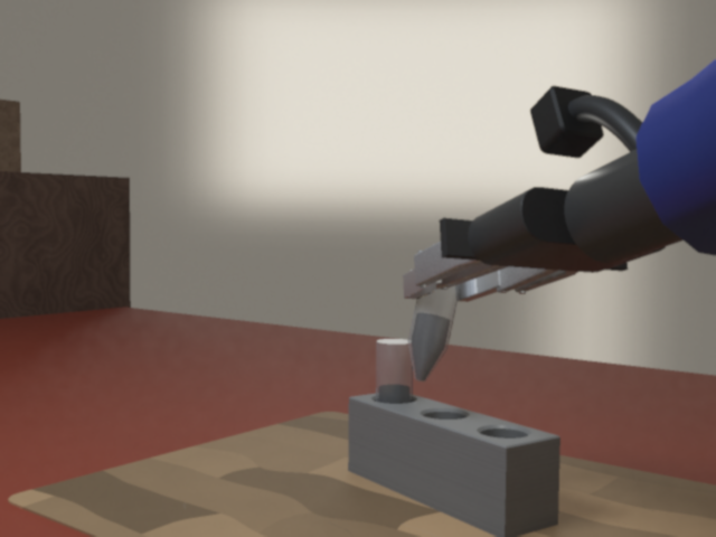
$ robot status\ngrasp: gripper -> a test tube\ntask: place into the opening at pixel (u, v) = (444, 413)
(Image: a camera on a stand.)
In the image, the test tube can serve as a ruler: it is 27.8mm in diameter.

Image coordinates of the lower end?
(420, 381)

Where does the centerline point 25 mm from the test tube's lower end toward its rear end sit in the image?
(427, 345)

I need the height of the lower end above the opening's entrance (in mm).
27.3 mm

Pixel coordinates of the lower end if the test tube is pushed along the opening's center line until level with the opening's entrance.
(419, 420)

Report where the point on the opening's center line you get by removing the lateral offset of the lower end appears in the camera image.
(445, 375)

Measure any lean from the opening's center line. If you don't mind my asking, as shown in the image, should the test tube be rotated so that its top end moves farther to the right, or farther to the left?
Its top end should move 11° farther to the left.

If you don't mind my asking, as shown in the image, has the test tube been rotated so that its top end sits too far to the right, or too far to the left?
Its top end sits 11° too far to the right.

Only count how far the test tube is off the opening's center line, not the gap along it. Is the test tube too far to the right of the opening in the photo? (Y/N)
N

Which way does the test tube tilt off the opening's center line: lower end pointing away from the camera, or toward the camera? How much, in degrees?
Toward, 16 degrees

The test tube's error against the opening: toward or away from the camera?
Toward

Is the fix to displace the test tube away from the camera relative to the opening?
Yes
